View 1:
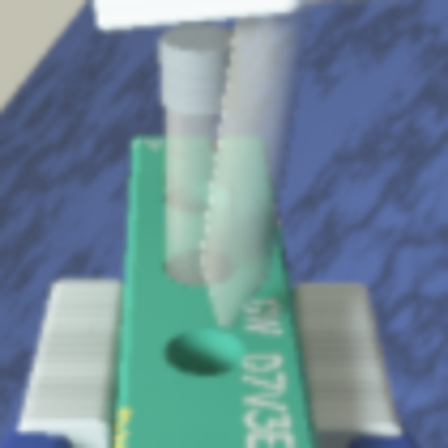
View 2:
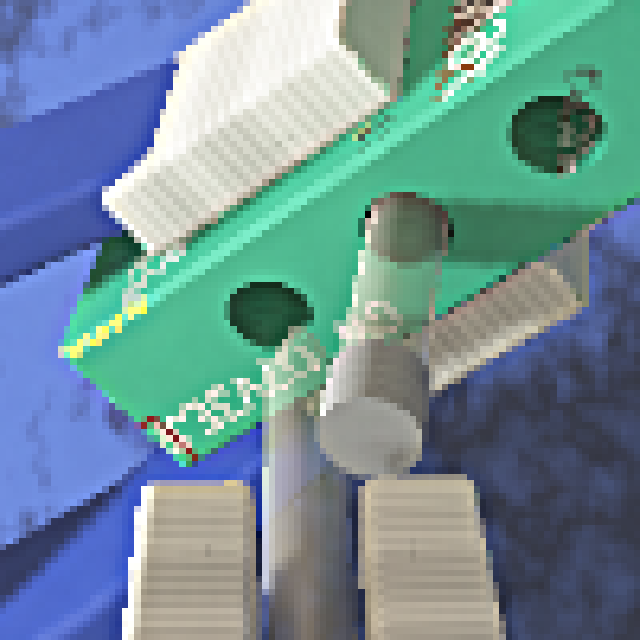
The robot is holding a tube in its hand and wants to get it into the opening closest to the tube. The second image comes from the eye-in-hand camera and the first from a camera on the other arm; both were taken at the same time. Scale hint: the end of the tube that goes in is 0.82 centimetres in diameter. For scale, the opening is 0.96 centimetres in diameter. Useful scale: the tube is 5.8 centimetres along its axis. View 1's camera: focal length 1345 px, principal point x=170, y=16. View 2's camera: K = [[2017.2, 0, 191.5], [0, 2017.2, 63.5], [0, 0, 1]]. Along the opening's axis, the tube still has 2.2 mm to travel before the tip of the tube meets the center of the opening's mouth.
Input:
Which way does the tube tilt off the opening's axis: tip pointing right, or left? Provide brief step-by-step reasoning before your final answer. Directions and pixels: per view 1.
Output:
Tip at x=226, y=323
30 mm back along its center line: x=263, y=82
If it were straight, that would be at x=228, y=89
The difference has a component of 35.7 px right
At about 8.95 px/mm, that's 35.7 / 8.95 = 4.0 mm
Its back end leans asin(4.0 / 30) = 8° that way, so its tip points left
Answer: left

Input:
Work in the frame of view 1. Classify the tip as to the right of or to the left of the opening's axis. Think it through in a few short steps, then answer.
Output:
Tip at x=226, y=323, opening at x=204, y=352
Gap along the axis ≈ 2.2 mm
Pushed straight in, it lands at x=226, y=339
Its miss has a component of 21.7 px right
Scale that way ≈ 8.51 px/mm
Offset = 21.7 / 8.51 = 2.5 mm
Answer: right

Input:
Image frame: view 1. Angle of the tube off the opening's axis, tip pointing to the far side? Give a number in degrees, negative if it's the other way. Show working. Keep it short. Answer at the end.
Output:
If it were straight, the tube would be seen about 58° from end-on
It's seen about 65° from end-on
Its back end leans 65 - 58 = 7° to the far side, so its tip points to the near side
Answer: -7

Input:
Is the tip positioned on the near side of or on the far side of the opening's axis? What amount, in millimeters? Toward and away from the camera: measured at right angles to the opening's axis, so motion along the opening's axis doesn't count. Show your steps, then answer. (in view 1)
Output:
View 1: tip at x=226, y=323, opening at x=204, y=352
View 2: tip at x=301, y=332, opening at x=270, y=315
Let g be the gap along the axis, d the offset away from view 1's camera, and s the offset to the right in view 1
s ≈ 2.5 mm
In view 1 it looks 3.4 mm out along the axis: 0.84 g + 0.55 d - 0.01 s = 3.4
In view 2 it looks 0.9 mm out along the axis: 0.65 g - 0.6 d + 0.47 s = 0.9
Solving: g = 2.2 mm, d = 2.9 mm
Answer: 2.9 mm to the far side
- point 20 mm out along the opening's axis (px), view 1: x=205, y=199
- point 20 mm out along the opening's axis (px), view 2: x=238, y=439
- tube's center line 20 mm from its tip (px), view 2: x=306, y=465
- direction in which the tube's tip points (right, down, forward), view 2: [0.02, -0.56, 0.83]
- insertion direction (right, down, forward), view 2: [0.19, -0.53, 0.83]
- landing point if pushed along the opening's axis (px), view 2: x=304, y=319

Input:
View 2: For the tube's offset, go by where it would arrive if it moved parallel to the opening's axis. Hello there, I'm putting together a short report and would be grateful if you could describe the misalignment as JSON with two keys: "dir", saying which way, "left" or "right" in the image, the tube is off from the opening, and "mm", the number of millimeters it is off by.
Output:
{"dir": "right", "mm": 3.8}
